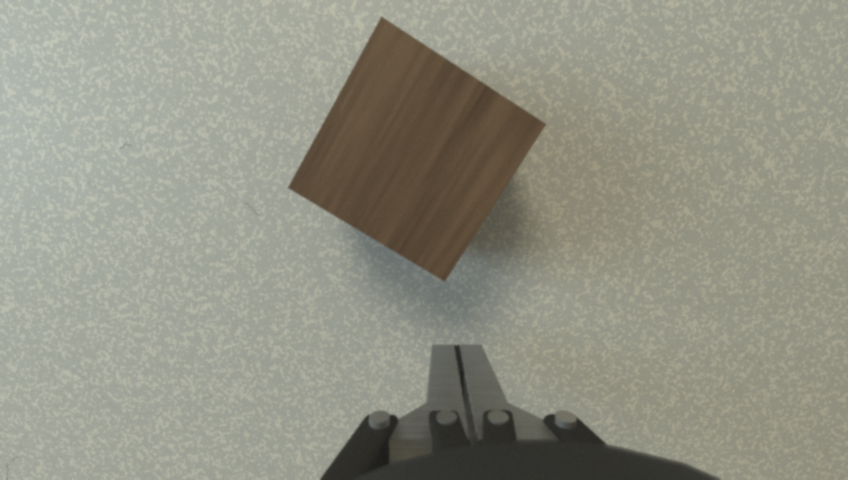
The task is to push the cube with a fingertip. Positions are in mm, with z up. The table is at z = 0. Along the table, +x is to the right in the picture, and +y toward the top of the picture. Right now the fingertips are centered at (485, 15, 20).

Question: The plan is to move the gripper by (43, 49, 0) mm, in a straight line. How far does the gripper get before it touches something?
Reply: All the way
